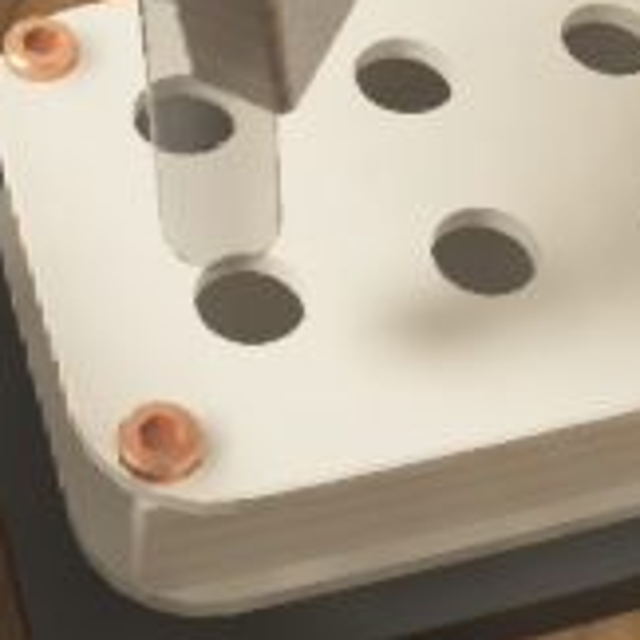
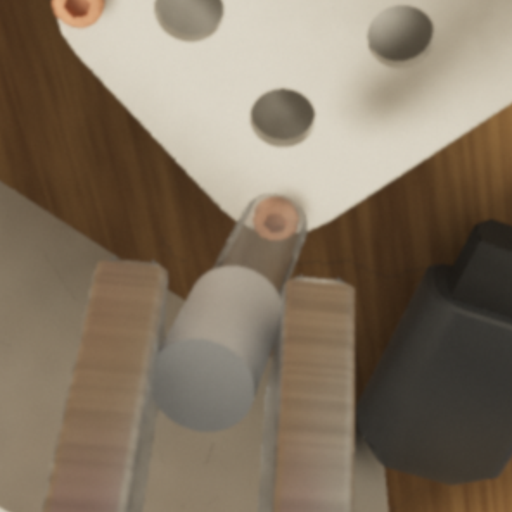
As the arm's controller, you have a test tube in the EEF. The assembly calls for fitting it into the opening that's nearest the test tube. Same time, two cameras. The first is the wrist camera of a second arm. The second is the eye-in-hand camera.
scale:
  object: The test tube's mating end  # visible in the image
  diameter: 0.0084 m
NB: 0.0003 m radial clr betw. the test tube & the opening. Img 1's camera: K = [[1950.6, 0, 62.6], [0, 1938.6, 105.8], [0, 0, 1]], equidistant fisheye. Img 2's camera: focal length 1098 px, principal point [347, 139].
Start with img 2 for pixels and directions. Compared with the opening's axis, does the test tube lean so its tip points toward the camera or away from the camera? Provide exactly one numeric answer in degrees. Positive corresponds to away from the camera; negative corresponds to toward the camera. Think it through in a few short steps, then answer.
Tip at [275, 221]
30 mm back along its center line: [220, 342]
If it were straight, that would be at [269, 375]
The difference has a component of 27.7 px toward the camera
At about 7.92 px/mm, that's 27.7 / 7.92 = 3.5 mm
Its tail end leans asin(3.5 / 30) = 7° that way, so its tip points away from the camera
Answer: +7
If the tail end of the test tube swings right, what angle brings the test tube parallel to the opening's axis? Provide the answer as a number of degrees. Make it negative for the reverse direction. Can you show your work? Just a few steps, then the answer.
Tip at [275, 221]
30 mm back along its center line: [220, 342]
If it were straight, that would be at [269, 375]
The difference has a component of 49.4 px left
At about 9.99 px/mm, that's 49.4 / 9.99 = 4.9 mm
Its tail end leans asin(4.9 / 30) = 9° that way, so its tip points right
Answer: +9
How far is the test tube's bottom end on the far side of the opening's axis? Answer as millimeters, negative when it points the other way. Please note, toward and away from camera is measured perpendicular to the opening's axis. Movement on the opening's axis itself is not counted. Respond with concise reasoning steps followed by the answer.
Img 2: tip at [275, 221], opening at [282, 118]
Img 1: tip at [221, 233], opening at [251, 298]
Let g be the gap along the axis, d the offset away from img 2's camera, and s the offset to the right in img 2
s ≈ -0.4 mm
In img 2 it looks 13.0 mm out along the axis: 0.44 g + 0.9 d = 13.0
In img 1 it looks 4.2 mm out along the axis: 0.59 g - 0.76 d - 0.26 s = 4.2
Solving: g = 15.7 mm, d = 6.8 mm
Answer: +6.8
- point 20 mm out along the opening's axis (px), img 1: [269, 129]
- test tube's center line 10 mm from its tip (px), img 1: [213, 121]
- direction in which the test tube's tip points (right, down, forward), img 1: [0.10, 0.79, 0.61]
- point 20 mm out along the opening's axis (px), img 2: [280, 191]
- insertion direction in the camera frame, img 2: [-0.04, -0.46, 0.89]
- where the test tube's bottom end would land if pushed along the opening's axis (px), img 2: [278, 162]
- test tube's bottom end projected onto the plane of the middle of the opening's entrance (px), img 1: [210, 360]
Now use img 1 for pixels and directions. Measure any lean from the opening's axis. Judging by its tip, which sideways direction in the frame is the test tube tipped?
Right
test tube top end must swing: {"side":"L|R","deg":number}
{"side":"R","deg":7}
